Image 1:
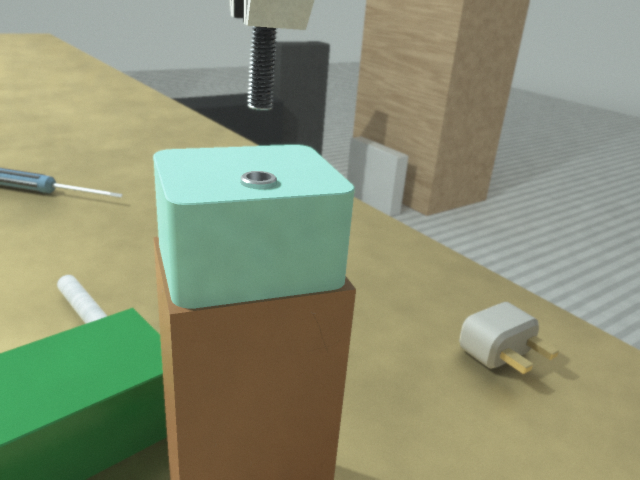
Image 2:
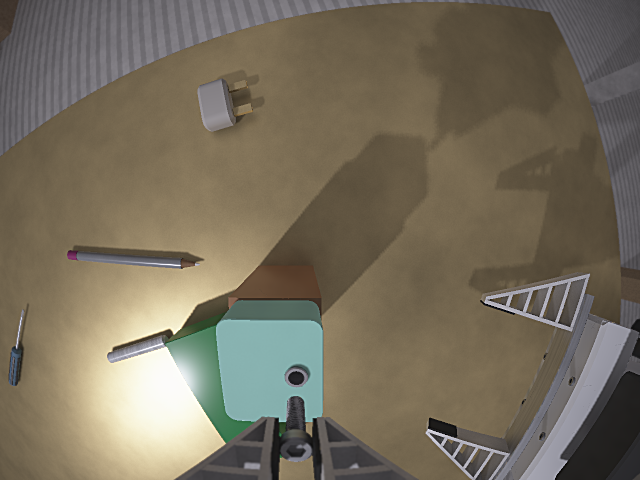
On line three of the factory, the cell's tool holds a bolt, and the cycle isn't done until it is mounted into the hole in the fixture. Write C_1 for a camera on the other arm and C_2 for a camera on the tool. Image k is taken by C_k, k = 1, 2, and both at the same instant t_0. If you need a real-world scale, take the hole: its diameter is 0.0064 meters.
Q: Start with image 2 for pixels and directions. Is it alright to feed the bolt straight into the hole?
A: Yes. It's lined up and straight, so push it straight in.
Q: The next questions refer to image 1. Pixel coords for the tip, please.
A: (260, 106)
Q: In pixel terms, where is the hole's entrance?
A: (258, 176)
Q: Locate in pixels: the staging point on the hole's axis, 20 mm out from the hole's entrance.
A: (260, 96)
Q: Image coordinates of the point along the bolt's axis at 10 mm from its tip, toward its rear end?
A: (262, 63)
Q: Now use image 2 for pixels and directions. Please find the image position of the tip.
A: (295, 402)
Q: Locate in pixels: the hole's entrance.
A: (296, 378)
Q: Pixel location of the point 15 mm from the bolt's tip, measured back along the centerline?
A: (295, 428)
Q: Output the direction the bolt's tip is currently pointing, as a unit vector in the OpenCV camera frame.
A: [-0.07, -0.03, 1.00]
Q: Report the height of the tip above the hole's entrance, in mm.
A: 17.5
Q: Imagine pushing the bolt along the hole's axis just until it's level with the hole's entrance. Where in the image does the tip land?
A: (296, 378)
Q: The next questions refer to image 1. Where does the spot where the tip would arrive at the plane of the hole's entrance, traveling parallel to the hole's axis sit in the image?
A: (258, 176)
